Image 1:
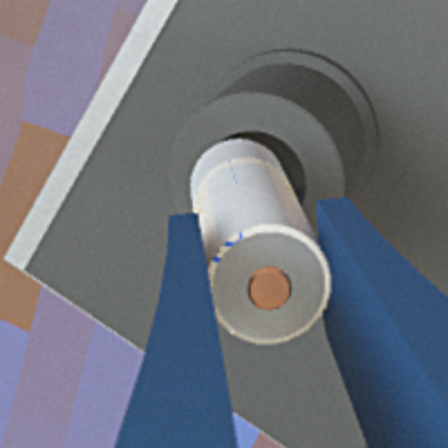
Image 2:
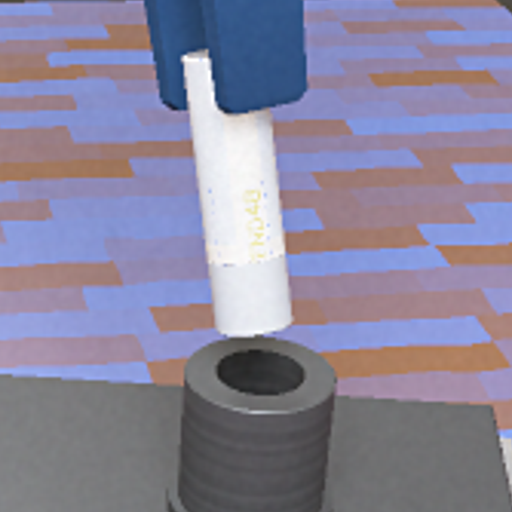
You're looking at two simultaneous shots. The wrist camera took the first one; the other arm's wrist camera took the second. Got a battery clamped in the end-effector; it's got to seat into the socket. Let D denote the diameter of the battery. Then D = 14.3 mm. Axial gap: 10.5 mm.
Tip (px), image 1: (237, 185)
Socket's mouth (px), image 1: (253, 183)
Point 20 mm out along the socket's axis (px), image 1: (225, 218)
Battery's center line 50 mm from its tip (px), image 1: (268, 286)
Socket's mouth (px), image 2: (260, 372)
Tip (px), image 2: (254, 326)
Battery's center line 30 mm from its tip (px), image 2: (235, 165)
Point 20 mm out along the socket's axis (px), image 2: (268, 277)
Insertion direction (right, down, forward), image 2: [-0.05, 0.83, 0.56]
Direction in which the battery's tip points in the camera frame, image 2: [0.12, 0.93, 0.35]
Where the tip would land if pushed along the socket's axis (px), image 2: (250, 375)
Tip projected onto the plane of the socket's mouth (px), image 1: (252, 168)

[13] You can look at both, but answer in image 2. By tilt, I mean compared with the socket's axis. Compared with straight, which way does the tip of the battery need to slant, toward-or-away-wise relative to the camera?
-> Away from the camera

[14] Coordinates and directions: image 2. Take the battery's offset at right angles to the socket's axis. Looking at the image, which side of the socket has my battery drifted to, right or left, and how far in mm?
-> Left, 1.9 mm

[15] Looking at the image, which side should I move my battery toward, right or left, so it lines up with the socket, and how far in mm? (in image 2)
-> Right, 1.9 mm

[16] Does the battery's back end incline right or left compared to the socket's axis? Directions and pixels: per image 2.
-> Left

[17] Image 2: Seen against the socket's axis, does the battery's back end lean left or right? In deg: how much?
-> Left, 11 degrees

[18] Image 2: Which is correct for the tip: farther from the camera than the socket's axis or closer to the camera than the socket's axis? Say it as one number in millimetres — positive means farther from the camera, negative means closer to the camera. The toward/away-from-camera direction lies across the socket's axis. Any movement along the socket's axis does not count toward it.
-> -1.6

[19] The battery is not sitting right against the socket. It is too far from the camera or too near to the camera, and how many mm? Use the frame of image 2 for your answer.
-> Too near to the camera, by 1.6 mm.

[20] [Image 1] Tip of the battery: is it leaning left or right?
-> Left.

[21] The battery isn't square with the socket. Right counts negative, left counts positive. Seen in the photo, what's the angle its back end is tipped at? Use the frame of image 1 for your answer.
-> -17°
